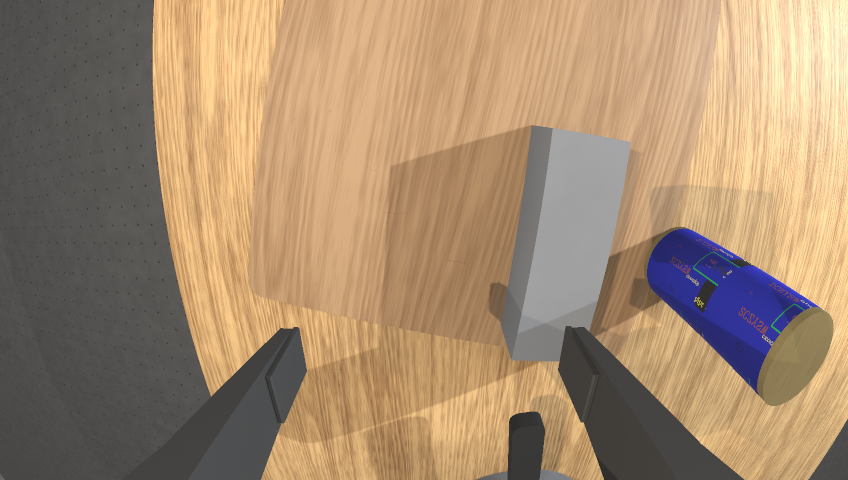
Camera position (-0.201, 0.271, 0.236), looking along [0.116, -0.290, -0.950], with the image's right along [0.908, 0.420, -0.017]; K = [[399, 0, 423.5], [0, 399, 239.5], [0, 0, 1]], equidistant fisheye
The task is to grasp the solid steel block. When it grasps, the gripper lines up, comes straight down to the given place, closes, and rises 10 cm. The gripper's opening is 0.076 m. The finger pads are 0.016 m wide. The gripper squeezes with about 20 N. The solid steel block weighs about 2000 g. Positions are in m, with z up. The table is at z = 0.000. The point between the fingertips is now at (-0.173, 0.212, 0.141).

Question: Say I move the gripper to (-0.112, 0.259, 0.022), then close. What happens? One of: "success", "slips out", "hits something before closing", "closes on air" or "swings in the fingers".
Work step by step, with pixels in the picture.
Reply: Open fingertips: (499, 202) and (622, 204)
Their height above the table: 0.022 m
Way in: clear.
The fingers overlap it by 0.020 m from their tips.
Width at the pads: 0.045 m
Once gripped, the pads press on it about 5° from head-on.
Weight: about 2000 g
Center of mass: (560, 245), 0.026 m horizontally from the middle of where it's gripped
That's more twist than the pads can resist.
Answer: swings in the fingers

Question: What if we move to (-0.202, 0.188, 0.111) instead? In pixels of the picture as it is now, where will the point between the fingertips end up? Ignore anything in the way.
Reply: (332, 326)

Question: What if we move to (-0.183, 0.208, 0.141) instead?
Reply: (394, 349)

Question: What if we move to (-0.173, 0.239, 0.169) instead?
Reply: (491, 330)

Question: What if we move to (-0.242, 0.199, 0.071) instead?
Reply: (281, 226)

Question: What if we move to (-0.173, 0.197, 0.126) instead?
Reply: (412, 361)

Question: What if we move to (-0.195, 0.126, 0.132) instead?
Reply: (295, 468)

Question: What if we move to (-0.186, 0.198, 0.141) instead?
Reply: (372, 372)

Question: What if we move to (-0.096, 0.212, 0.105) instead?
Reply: (595, 362)
